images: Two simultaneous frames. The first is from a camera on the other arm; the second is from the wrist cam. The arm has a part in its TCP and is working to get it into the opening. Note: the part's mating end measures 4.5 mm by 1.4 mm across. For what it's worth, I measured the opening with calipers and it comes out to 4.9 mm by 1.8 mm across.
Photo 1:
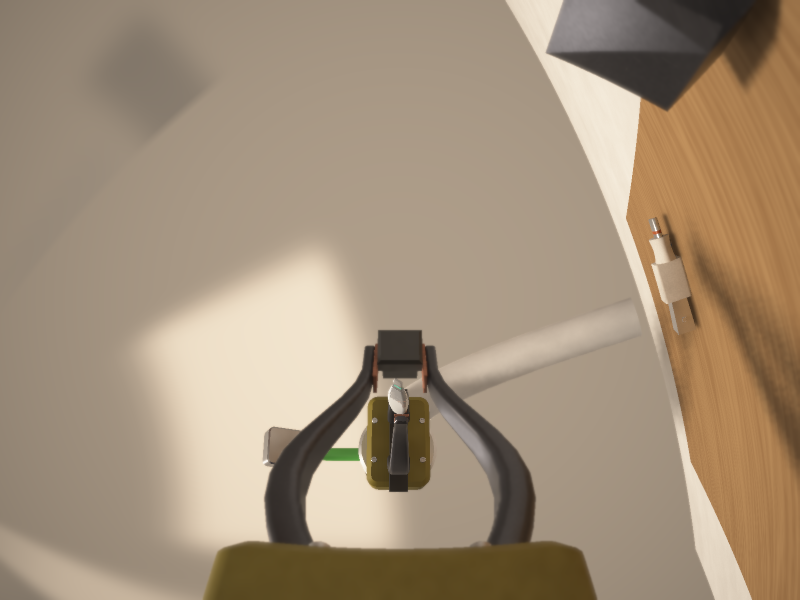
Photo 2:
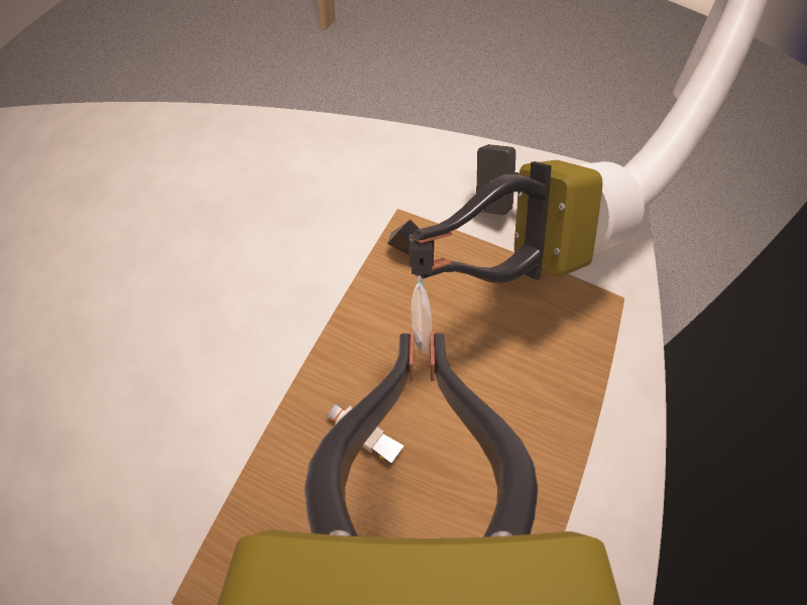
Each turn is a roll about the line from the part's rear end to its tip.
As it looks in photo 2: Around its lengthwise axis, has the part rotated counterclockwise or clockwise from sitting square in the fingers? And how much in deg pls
31.6° counterclockwise
